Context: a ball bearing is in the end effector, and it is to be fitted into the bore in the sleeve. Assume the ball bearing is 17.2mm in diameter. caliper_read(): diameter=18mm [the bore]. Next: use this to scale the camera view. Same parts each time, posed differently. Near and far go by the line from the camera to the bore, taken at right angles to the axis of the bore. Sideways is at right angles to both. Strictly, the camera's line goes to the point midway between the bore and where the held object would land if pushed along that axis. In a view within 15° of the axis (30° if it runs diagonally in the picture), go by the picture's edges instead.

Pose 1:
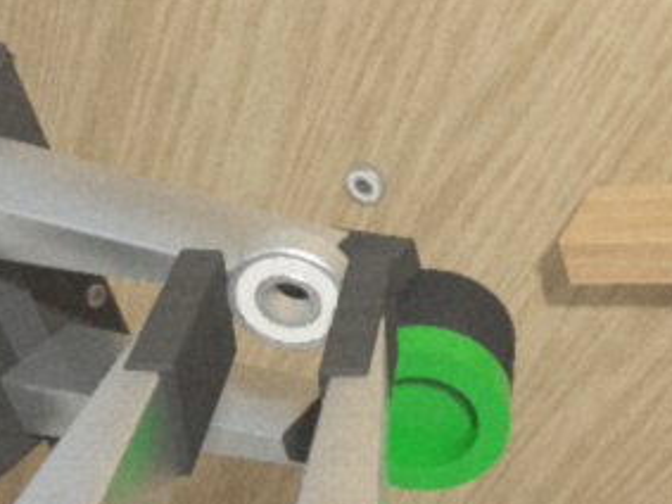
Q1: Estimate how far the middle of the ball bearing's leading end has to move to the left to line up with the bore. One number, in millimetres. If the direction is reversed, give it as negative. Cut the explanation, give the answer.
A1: -22.2

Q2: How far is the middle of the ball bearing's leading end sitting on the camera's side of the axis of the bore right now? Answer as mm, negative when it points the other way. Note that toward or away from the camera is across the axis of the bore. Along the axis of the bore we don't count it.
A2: 21.1

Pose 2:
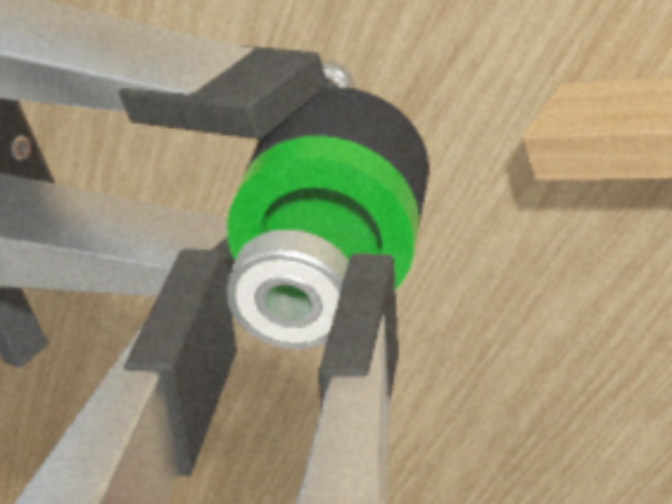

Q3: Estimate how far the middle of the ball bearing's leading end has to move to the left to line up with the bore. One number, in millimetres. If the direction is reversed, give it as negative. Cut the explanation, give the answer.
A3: -1.7

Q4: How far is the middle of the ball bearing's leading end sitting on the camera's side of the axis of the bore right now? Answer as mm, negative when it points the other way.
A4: -1.0

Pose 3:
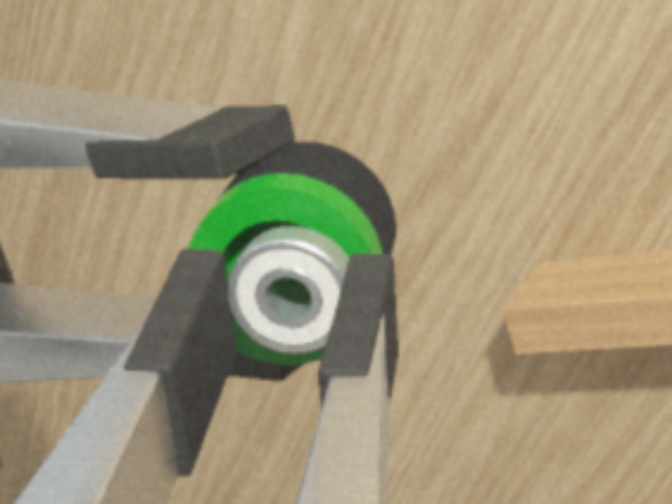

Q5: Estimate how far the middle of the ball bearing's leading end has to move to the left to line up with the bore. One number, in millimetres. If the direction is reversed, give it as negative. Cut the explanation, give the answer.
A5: 2.2

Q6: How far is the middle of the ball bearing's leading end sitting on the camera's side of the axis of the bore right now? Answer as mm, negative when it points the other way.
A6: 1.8

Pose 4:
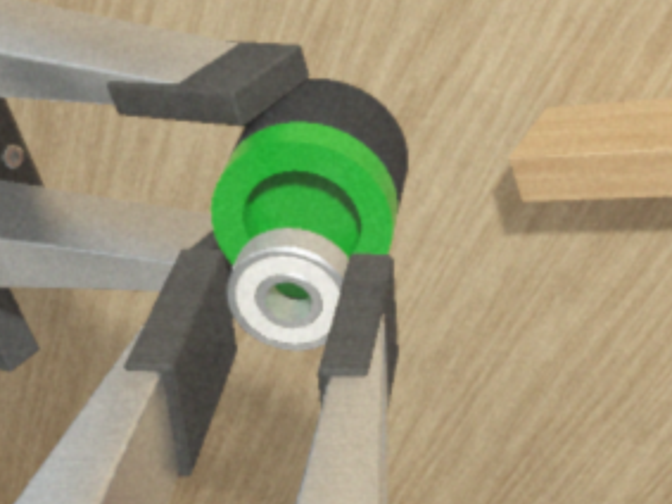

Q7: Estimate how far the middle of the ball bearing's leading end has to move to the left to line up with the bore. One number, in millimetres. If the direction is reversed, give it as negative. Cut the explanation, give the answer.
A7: 1.8
